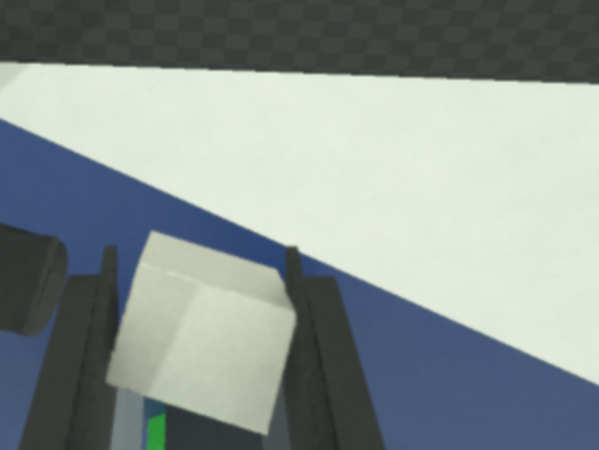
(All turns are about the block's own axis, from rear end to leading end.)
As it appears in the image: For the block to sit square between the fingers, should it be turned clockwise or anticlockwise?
anticlockwise
